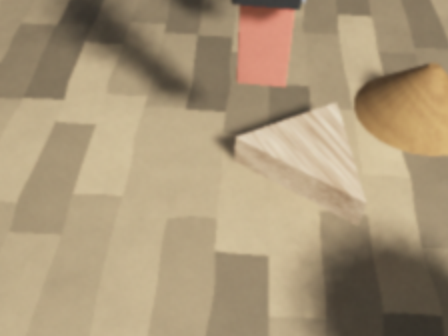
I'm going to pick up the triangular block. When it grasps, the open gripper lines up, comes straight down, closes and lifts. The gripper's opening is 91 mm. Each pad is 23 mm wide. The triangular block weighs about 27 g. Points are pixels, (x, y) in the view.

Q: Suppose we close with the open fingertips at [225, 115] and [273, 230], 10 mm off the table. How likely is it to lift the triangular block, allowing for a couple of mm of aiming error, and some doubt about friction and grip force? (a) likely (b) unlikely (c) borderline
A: c
